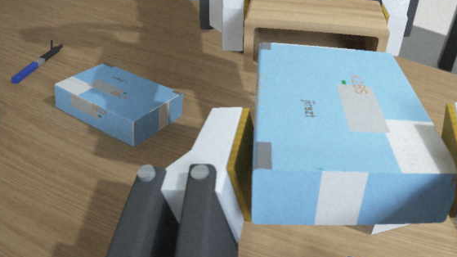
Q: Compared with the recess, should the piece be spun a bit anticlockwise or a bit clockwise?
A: anticlockwise
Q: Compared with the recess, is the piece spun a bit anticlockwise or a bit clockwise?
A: clockwise
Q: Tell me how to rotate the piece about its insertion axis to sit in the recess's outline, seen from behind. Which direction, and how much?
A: Counterclockwise, 2 degrees
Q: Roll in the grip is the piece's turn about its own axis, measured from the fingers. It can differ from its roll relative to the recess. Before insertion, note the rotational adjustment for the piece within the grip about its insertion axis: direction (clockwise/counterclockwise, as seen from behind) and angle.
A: Counterclockwise, 11°
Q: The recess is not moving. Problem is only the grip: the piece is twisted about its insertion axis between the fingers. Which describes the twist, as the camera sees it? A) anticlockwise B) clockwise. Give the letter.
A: B
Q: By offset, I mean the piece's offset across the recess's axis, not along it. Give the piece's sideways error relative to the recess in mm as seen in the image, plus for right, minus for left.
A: +3.5 mm
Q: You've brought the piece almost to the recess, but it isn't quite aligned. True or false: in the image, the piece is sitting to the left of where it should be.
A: False
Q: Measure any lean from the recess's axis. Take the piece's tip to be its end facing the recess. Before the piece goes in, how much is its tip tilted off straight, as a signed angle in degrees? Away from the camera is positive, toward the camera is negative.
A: +8°
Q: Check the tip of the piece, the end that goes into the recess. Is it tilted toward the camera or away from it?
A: Away from it
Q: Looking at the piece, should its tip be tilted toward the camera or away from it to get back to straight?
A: toward
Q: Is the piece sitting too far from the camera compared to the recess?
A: No
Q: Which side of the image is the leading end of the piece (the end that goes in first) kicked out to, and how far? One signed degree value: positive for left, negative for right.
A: 4°
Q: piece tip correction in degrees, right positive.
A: 4
